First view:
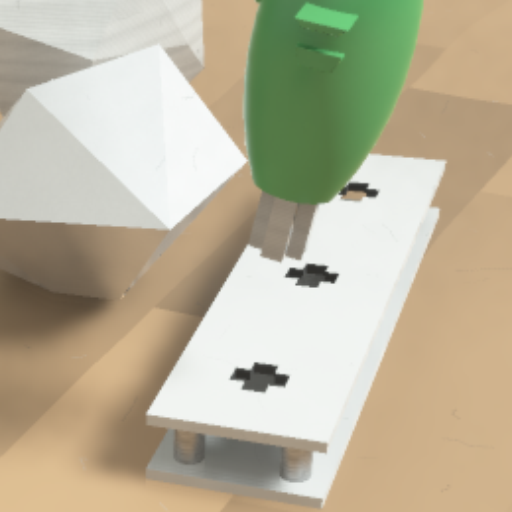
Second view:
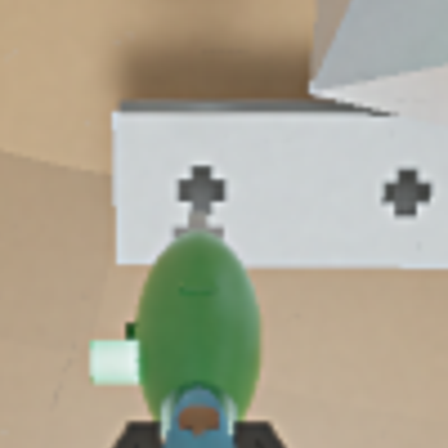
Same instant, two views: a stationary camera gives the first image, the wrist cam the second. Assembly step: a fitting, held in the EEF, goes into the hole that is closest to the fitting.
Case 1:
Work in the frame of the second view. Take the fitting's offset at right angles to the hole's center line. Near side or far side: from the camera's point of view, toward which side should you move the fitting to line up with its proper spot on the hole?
Near side
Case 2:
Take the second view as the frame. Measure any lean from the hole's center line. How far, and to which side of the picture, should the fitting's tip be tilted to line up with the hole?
3° to the right
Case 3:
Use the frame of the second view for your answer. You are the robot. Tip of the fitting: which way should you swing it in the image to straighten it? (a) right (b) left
a
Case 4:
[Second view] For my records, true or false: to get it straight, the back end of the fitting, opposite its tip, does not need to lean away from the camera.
True
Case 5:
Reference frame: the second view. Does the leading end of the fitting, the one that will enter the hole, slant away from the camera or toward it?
toward
